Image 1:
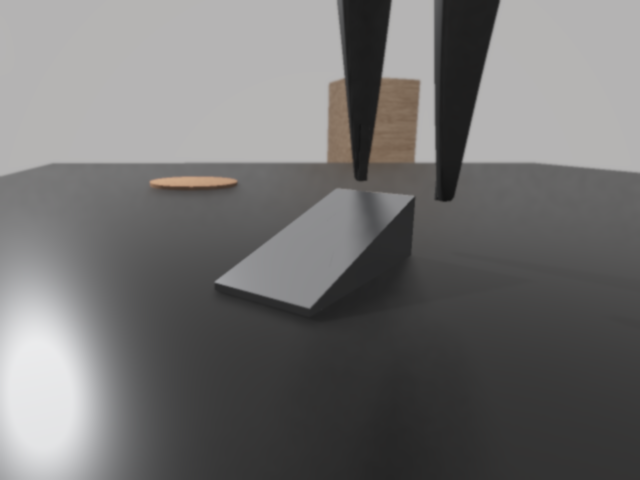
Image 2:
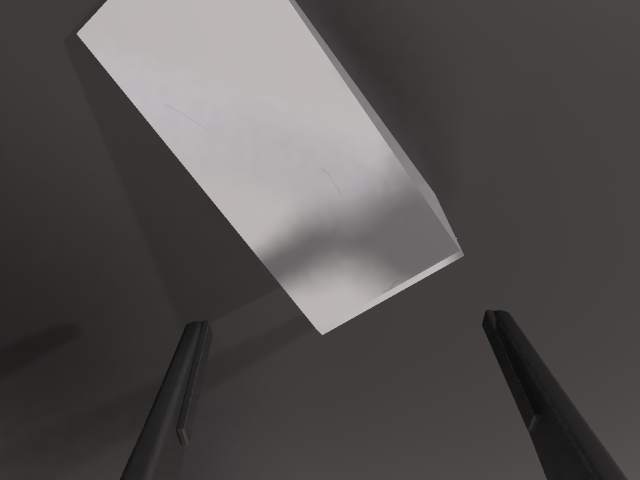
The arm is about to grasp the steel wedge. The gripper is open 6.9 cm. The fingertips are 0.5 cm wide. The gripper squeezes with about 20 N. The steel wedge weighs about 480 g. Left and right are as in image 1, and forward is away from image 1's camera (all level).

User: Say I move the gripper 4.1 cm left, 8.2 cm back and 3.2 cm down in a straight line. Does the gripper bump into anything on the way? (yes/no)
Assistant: yes
